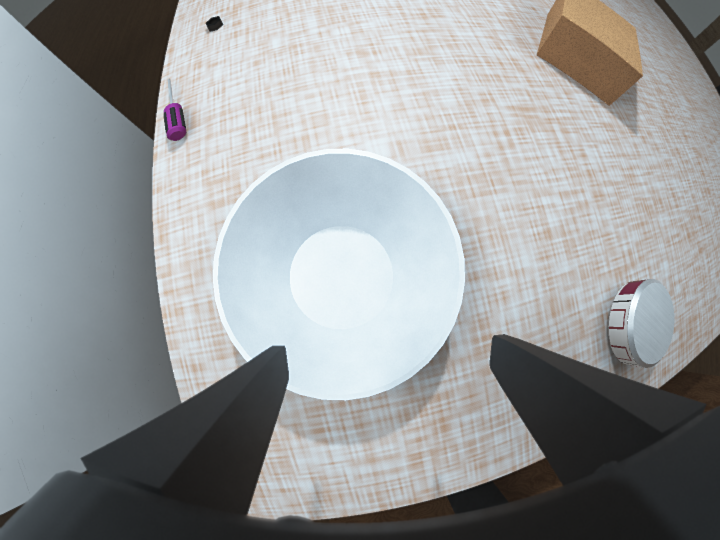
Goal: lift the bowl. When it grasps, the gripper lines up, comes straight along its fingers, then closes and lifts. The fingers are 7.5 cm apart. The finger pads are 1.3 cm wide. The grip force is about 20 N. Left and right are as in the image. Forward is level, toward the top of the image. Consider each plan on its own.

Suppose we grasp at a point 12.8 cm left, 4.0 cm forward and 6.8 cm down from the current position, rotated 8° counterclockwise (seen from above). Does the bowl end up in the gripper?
No

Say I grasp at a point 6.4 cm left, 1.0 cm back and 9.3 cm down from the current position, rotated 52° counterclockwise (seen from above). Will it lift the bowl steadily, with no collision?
No.

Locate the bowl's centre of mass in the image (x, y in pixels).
(338, 274)

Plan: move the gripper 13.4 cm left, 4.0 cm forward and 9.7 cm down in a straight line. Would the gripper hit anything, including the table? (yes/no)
yes

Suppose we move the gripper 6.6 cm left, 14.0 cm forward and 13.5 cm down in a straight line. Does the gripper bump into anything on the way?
Yes

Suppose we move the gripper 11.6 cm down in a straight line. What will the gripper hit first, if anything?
The bowl
